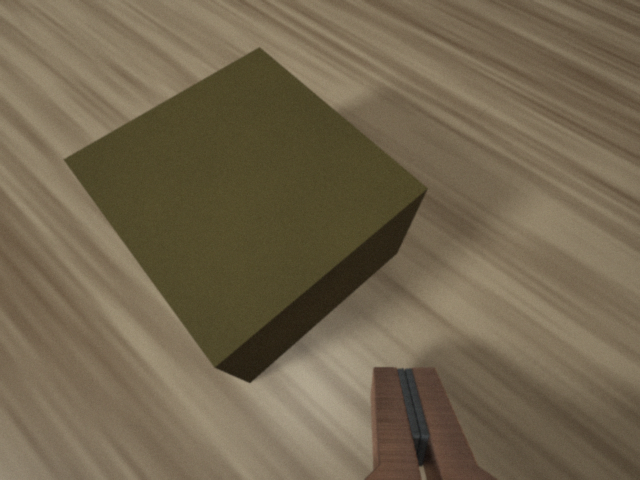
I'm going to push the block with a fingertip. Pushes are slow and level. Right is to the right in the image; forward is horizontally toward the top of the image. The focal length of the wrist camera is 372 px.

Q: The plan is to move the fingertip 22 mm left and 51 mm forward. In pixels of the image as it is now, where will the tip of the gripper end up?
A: [317, 210]

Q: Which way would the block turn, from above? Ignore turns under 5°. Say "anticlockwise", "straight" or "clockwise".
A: anticlockwise
